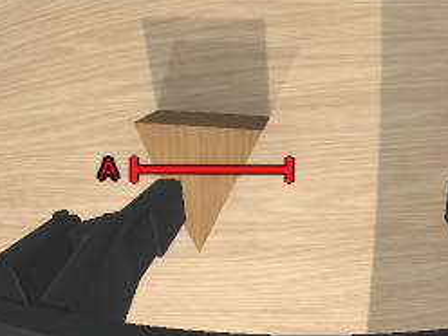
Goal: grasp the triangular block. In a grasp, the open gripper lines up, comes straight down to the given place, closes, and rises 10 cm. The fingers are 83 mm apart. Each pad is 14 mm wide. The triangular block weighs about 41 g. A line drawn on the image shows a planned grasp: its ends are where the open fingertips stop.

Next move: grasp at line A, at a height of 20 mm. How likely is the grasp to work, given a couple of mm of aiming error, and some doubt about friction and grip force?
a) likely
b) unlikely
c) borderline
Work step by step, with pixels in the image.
Open fingertips: (134, 169) and (289, 169)
Way in: clear.
The fingers overlap it by 12 mm from their tips.
Width at the pads: 45 mm
Once gripped, the pads press on it about 25° from head-on.
Weight: about 41 g
Center of mass: (204, 162), 3 mm horizontally from the middle of where it's gripped
The pads can hold that.
Answer: a
